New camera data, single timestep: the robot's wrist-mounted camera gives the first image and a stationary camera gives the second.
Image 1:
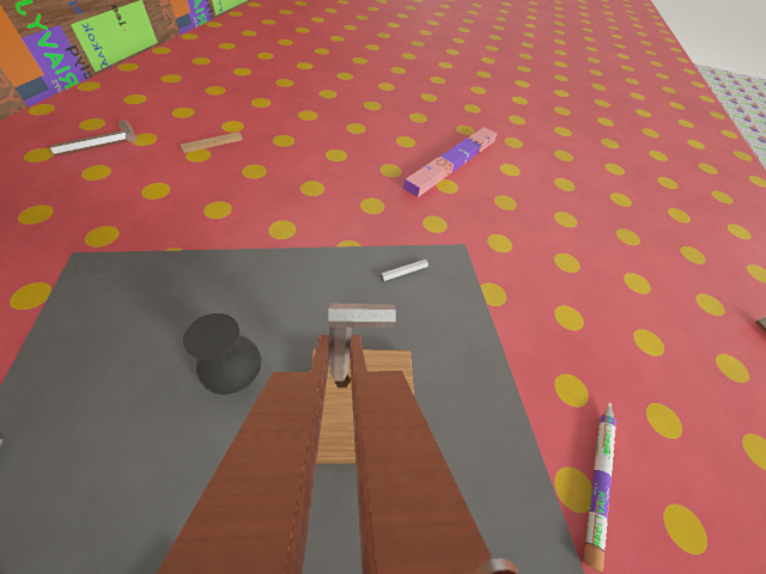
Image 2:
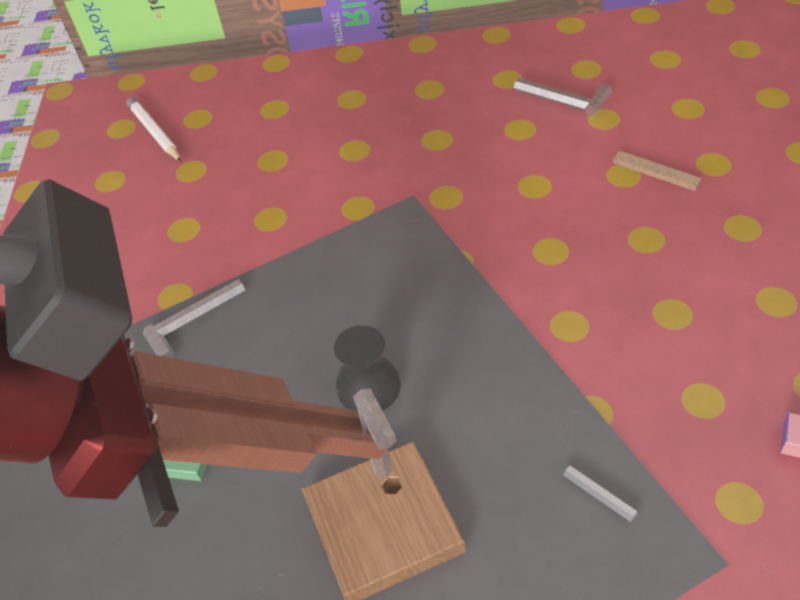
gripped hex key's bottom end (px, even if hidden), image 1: (339, 374)
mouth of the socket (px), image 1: (342, 379)
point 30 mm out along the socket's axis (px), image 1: (342, 357)
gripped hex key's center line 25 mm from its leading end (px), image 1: (339, 354)
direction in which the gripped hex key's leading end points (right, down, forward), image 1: [-0.12, 0.59, 0.80]
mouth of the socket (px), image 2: (392, 485)
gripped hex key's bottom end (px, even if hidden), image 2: (383, 470)
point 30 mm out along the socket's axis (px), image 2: (385, 455)
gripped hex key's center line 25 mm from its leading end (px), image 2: (376, 445)
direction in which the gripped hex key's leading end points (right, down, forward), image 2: [0.10, 0.62, 0.77]
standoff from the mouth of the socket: 13.8 mm
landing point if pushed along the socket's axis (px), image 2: (386, 484)
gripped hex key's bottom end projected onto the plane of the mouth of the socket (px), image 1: (339, 383)
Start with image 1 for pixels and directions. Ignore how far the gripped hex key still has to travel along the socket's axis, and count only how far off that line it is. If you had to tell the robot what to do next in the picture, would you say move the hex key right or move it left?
I'd say move it right.
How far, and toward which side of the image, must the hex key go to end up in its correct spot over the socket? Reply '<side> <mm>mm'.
right 1.8mm
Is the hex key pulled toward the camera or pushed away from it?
pulled
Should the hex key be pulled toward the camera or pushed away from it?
pushed
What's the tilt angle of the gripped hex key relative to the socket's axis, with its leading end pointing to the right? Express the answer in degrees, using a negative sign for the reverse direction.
-1
